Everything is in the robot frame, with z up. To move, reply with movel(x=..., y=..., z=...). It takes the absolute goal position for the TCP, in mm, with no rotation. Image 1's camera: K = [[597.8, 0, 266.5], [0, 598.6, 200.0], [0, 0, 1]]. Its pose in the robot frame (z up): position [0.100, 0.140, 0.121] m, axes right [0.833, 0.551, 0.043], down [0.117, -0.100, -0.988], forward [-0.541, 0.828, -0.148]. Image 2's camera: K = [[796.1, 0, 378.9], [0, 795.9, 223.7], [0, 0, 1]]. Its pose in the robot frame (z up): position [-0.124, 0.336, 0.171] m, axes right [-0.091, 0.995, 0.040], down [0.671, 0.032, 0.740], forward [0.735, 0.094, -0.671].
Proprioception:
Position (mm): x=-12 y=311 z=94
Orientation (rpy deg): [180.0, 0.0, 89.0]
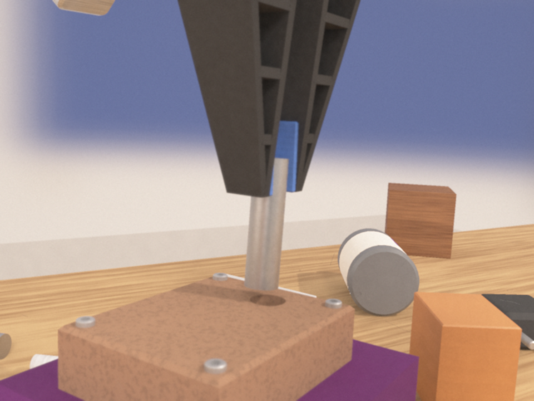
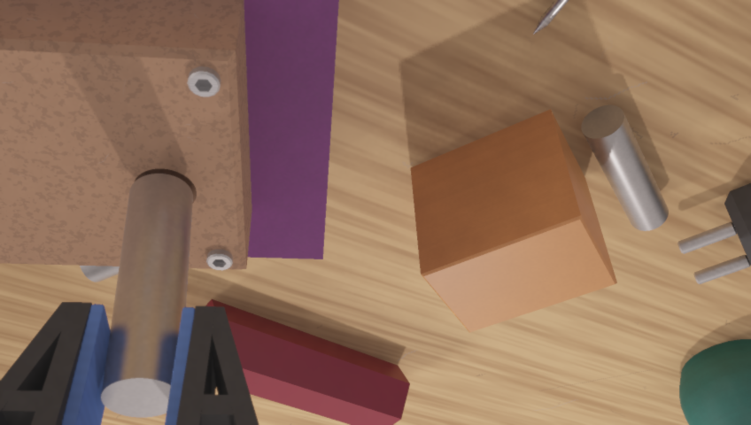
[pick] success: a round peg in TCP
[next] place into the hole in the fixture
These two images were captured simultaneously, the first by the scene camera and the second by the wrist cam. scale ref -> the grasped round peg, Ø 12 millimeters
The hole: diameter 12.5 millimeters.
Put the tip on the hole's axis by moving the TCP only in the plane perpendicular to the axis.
movel(x=-9, y=311, z=94)
